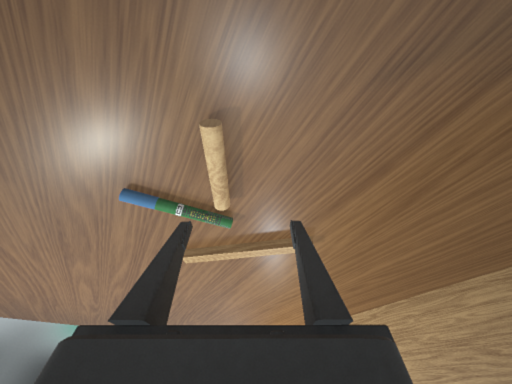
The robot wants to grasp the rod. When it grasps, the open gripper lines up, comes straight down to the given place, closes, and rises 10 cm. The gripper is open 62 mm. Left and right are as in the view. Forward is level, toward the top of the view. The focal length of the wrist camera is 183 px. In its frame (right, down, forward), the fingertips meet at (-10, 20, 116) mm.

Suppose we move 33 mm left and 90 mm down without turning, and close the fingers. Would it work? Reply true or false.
true

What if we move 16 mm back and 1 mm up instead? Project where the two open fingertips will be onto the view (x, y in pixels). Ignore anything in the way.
(197, 239) and (287, 238)

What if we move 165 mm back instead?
(223, 306) and (273, 306)
